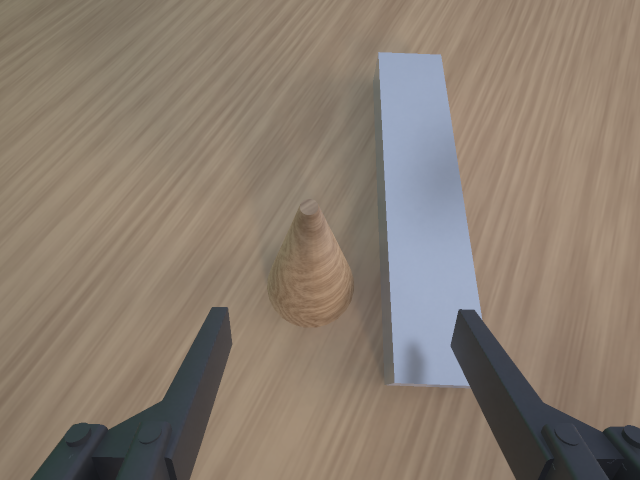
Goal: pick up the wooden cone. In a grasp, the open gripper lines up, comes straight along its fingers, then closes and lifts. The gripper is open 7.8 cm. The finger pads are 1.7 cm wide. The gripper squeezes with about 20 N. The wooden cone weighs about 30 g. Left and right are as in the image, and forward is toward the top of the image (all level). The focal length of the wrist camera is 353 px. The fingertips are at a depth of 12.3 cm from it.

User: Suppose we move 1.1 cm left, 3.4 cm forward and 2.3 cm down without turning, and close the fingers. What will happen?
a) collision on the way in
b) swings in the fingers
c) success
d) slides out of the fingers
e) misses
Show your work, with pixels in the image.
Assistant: Open fingertips: [225, 258] and [399, 260]
Their height above the table: 3.0 cm
Way in: clear.
The fingers overlap it by 2.3 cm from their tips.
Width at the pads: 3.2 cm
Once gripped, the pads press on it about 20° from head-on.
Weight: about 30 g
Center of mass: [310, 268]
The pads can hold that.
Answer: c

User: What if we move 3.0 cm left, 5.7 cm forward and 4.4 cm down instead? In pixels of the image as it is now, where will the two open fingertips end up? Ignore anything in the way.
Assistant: [202, 232] and [351, 234]

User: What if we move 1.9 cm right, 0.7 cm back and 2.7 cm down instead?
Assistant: [290, 357] and [480, 358]
